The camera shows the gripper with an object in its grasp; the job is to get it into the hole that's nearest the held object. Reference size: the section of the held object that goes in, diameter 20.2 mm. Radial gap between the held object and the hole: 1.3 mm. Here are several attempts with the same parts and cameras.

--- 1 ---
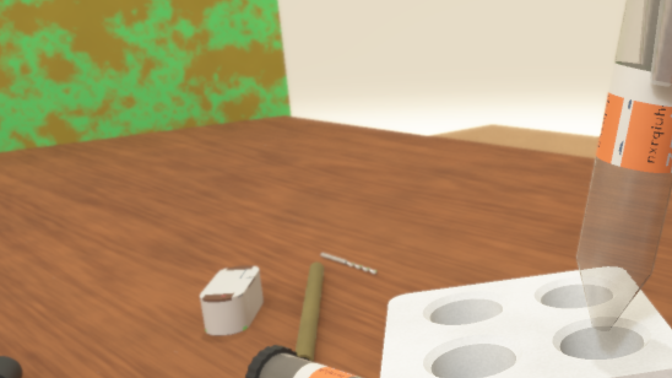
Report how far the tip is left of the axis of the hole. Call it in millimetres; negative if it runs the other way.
0

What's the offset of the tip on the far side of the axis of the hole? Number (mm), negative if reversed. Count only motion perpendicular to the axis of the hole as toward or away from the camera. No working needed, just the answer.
-1

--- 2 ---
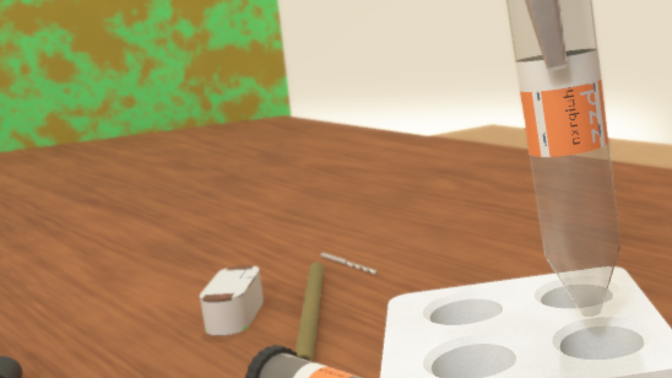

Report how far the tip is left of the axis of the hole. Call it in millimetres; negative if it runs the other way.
2

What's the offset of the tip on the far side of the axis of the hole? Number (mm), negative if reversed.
2

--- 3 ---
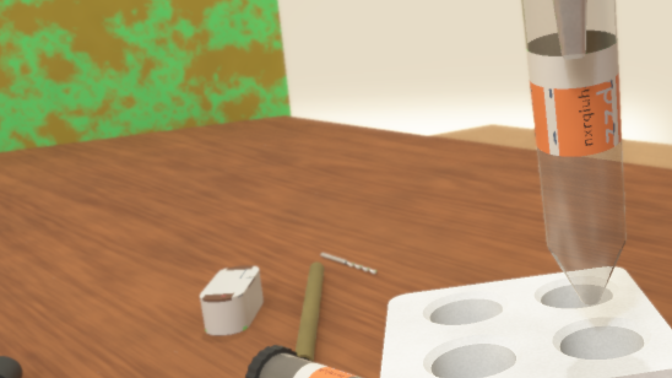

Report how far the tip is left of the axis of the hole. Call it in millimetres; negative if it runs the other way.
2

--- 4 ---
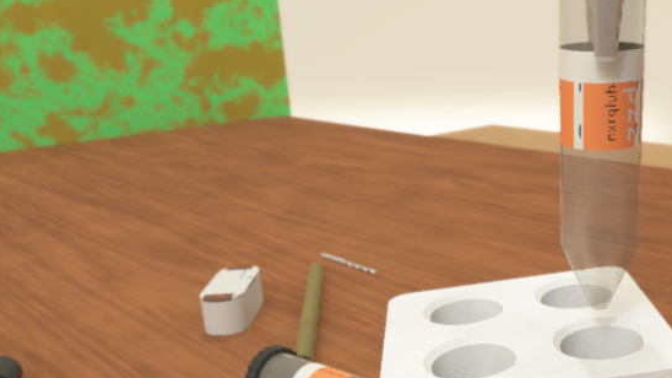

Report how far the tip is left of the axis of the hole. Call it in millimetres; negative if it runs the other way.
0

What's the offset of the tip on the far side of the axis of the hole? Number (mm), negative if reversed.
3

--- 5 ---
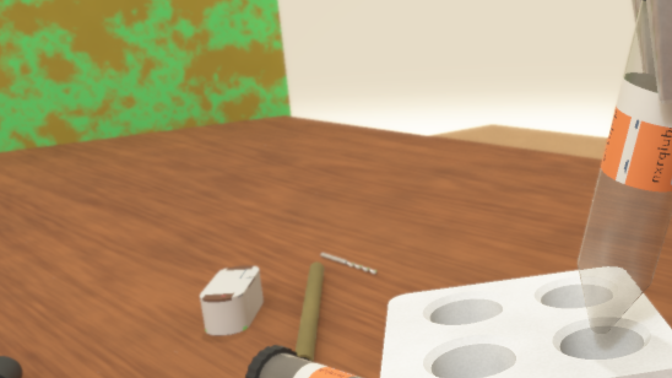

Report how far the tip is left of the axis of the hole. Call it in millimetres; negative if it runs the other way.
0

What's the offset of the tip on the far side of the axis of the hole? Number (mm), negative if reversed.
3

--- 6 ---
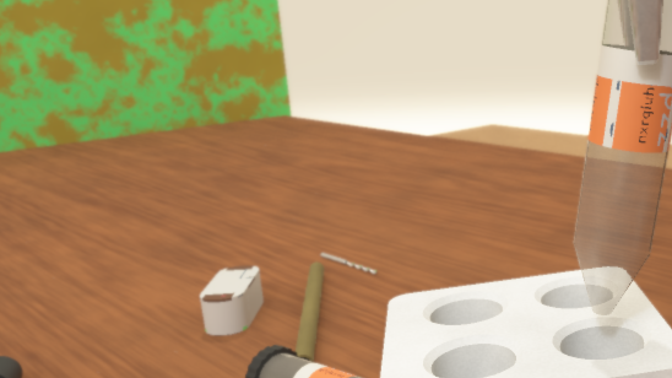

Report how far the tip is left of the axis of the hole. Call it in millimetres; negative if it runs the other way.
-1

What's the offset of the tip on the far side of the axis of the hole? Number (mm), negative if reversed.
1

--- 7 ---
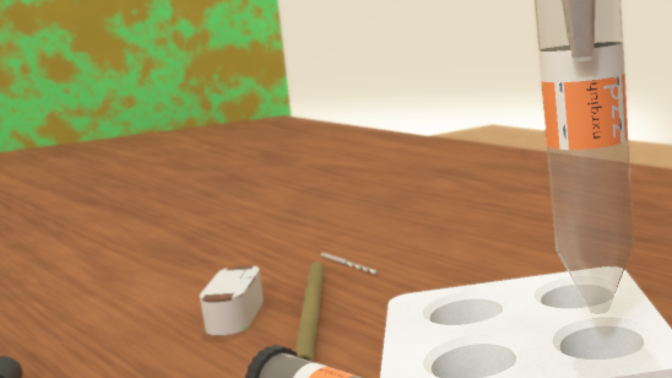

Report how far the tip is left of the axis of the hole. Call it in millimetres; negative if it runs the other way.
0

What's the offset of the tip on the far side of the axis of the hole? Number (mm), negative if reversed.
0

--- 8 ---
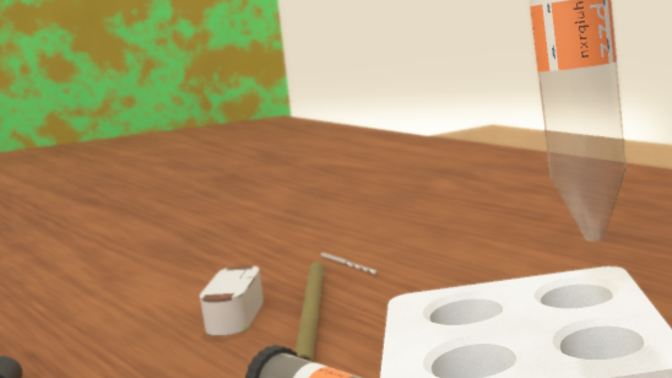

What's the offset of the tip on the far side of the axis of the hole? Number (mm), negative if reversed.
9
